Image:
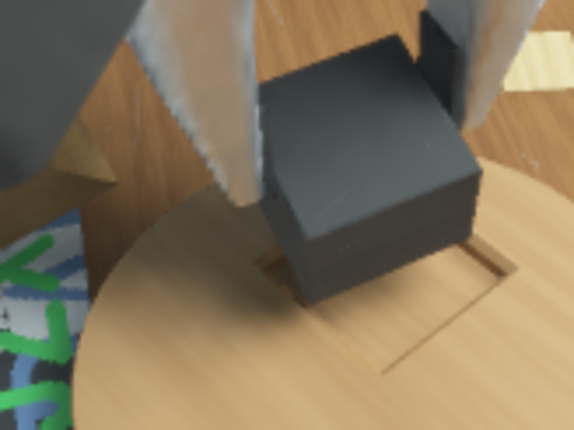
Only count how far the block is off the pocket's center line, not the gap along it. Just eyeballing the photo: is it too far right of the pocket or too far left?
It's too far left.
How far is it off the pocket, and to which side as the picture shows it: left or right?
6.9 mm to the left
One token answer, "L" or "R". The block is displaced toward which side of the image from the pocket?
L
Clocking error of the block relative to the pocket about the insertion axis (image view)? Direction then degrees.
CW 17 deg
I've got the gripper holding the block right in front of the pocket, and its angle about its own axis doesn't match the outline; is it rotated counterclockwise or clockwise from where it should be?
It's rotated 17° clockwise from where it should be.
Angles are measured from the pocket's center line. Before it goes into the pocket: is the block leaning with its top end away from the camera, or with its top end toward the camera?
toward
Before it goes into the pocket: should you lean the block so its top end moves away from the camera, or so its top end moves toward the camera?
away
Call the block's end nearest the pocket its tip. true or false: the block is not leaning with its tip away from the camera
false
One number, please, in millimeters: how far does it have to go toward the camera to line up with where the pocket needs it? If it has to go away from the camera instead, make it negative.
+6.8 mm
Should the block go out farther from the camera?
No
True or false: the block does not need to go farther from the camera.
True
